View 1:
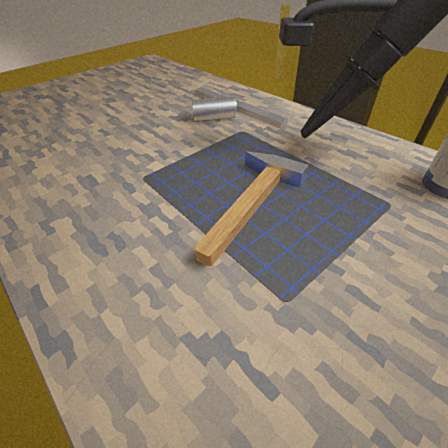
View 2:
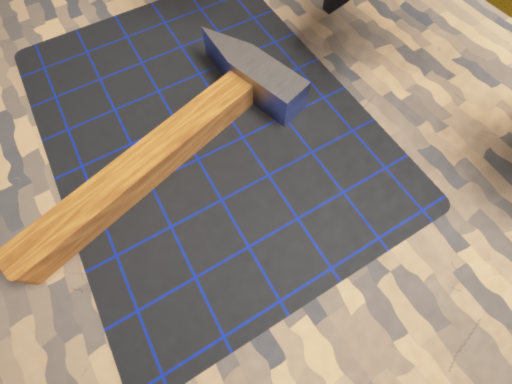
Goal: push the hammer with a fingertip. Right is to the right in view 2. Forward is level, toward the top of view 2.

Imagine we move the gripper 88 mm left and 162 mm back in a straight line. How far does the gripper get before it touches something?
All the way
